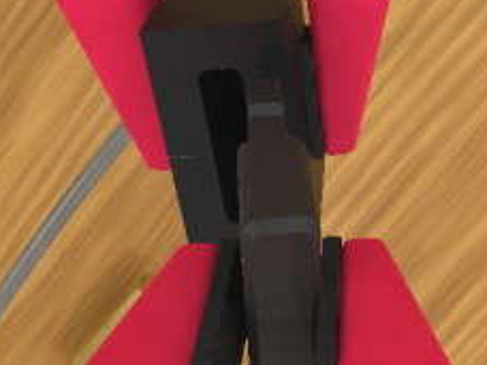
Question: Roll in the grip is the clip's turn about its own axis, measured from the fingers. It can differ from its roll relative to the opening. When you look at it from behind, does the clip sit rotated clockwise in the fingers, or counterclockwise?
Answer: clockwise
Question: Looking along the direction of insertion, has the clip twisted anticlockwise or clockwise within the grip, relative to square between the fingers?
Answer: clockwise
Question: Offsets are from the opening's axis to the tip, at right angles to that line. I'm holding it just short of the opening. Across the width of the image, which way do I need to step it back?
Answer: To the left.
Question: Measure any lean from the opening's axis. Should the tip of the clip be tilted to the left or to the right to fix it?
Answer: The tip should be tilted to the right.
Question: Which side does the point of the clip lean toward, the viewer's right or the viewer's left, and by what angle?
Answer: The viewer's left, 9°
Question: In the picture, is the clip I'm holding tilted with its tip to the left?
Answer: Yes
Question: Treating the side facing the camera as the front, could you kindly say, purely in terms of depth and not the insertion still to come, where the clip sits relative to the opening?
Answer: In front of it
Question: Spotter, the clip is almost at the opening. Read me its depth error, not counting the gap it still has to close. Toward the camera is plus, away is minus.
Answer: +2.8 mm
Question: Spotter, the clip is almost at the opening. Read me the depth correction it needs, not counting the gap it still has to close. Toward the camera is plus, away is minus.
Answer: -2.8 mm
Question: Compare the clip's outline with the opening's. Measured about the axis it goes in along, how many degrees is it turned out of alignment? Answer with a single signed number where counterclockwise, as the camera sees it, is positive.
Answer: -6 degrees
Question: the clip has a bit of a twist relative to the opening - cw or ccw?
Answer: cw
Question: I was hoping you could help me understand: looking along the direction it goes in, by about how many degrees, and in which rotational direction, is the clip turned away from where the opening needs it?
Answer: 6° clockwise
